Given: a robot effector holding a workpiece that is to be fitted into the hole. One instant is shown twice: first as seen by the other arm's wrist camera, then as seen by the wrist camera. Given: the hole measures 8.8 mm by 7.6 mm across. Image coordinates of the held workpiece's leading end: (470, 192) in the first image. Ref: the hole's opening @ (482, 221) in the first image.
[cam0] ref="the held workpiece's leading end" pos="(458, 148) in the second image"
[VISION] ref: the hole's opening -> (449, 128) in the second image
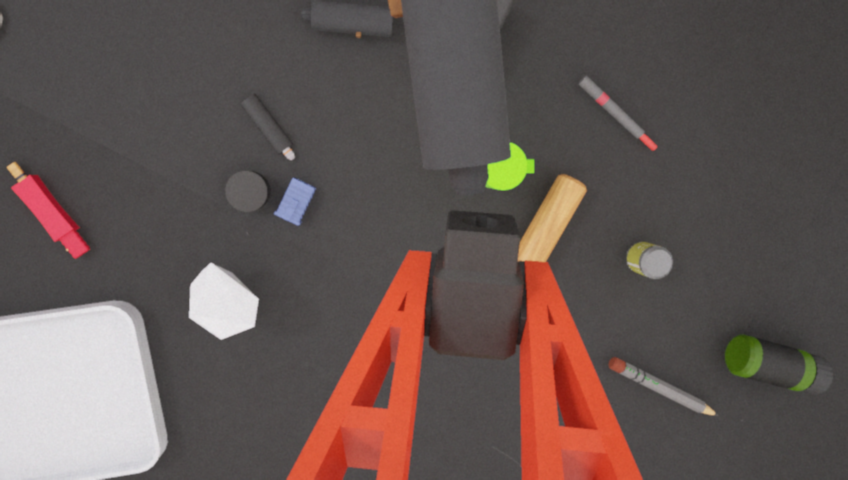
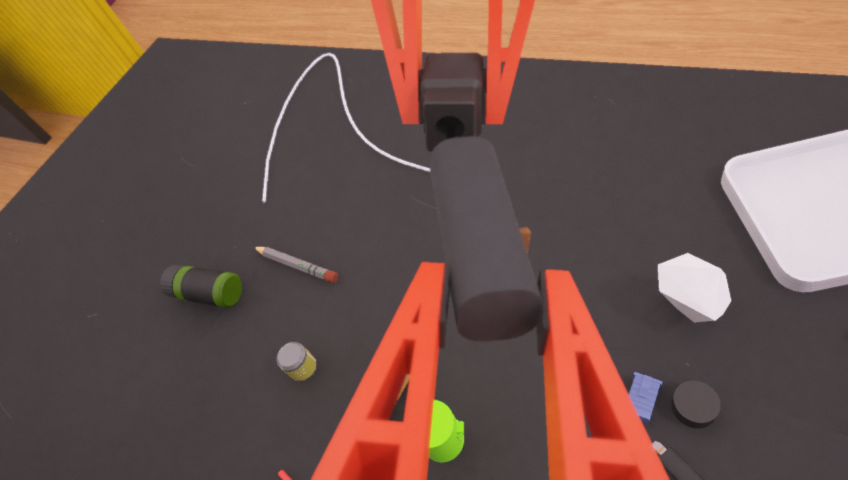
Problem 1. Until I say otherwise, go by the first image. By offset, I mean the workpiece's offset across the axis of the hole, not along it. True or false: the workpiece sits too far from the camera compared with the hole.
True
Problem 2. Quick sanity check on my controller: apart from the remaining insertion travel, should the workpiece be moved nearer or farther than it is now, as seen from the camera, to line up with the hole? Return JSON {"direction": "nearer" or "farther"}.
{"direction": "nearer"}
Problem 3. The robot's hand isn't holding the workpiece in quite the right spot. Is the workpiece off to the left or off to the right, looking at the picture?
It's off to the left.
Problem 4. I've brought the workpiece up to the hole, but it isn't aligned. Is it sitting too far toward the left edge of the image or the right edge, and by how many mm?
The left edge, 2.7 mm
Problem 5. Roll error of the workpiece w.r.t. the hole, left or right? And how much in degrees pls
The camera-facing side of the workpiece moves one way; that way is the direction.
left, 3°
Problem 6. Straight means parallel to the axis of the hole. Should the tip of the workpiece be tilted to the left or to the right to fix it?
The tip should be tilted to the left.
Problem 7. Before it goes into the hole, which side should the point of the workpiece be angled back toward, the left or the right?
It should be angled back toward the left.
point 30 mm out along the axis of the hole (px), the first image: (498, 52)
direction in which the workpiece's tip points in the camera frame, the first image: [0.13, 0.95, 0.28]
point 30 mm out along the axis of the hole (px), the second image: (440, 207)
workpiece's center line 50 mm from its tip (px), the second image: (495, 301)
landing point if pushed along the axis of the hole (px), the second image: (459, 137)
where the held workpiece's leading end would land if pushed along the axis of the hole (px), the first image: (468, 217)
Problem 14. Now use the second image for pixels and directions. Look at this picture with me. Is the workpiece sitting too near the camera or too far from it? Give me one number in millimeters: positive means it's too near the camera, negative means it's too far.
-2.5 mm
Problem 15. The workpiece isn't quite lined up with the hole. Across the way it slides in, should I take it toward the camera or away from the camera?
toward
